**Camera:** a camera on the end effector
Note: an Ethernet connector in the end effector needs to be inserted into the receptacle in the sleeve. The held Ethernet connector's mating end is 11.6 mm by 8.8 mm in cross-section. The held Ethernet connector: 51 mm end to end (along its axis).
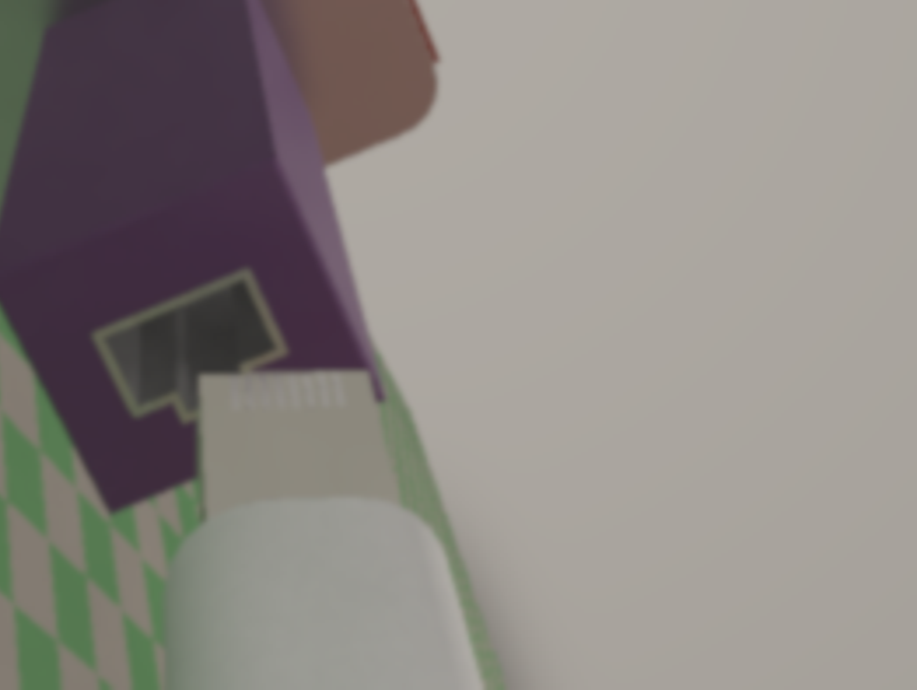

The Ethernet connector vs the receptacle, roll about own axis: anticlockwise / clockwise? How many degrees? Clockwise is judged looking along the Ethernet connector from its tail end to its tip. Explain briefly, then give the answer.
Across its tip, its midline runs from [198, 415] to [364, 410]
Matched to the receptacle, that would run from [205, 445] to [359, 380]
So it's rolled about 24° clockwise
Final answer: 24° clockwise
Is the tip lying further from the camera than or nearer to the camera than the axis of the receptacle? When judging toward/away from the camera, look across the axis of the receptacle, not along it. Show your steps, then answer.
Tip at [282, 412], receptacle at [190, 343]
Gap along the axis ≈ 11.8 mm
Pushed straight in, it lands at [268, 315]
Its miss has a component of 19.2 px nearer to the camera
Scale that way ≈ 11.36 px/mm
Offset = 19.2 / 11.36 = 1.7 mm
Final answer: nearer
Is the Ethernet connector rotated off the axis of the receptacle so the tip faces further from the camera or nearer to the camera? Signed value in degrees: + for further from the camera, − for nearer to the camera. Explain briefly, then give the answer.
Tip at [282, 412]
20 mm back along its center line: [315, 652]
If it were straight, that would be at [315, 652]
The difference has a component of 0.0 px further from the camera
At about 15.32 px/mm, that's 0.0 / 15.32 = 0.0 mm
Its tail end leans asin(0.0 / 20) = 0° that way
Final answer: 0
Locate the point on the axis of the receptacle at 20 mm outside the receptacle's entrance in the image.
[197, 532]
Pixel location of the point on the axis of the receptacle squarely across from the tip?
[194, 444]
